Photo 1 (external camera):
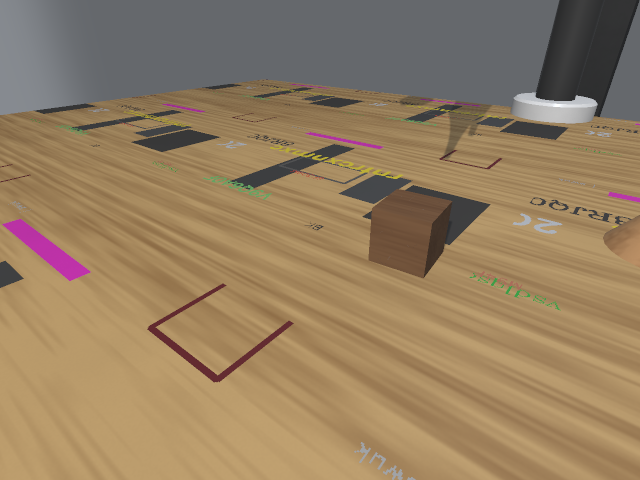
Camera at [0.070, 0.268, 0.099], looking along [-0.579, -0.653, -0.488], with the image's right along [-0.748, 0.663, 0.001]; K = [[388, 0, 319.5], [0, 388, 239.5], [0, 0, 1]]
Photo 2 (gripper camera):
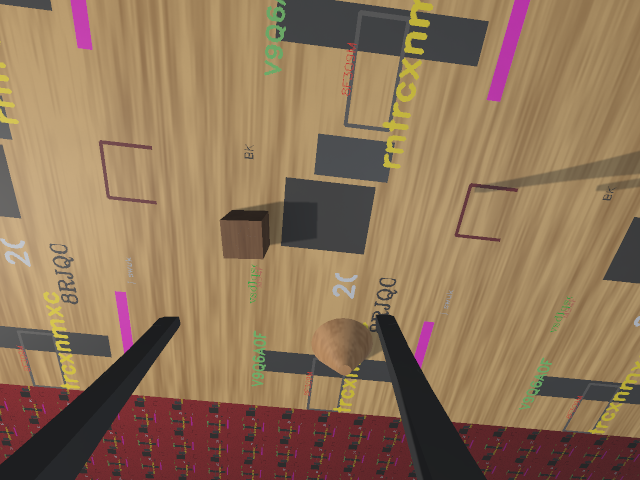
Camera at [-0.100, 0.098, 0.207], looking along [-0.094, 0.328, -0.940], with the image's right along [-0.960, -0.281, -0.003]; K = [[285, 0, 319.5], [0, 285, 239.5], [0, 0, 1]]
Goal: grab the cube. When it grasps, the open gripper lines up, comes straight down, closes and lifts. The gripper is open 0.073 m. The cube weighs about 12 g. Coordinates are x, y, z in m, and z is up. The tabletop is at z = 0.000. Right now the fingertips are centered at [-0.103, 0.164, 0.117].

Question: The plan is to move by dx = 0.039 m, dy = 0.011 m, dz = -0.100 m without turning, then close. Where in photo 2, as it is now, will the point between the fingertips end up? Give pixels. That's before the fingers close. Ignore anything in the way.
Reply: [240, 232]

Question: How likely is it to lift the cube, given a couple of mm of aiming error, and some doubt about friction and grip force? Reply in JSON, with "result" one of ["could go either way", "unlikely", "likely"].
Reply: {"result": "likely"}

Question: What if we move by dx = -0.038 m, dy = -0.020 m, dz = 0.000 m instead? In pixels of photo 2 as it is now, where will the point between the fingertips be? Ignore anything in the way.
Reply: [391, 299]

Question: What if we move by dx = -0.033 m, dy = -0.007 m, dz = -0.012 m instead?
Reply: [363, 308]

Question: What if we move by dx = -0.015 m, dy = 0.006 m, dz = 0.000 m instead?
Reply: [310, 341]

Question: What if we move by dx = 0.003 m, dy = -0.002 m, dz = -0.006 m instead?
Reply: [273, 303]
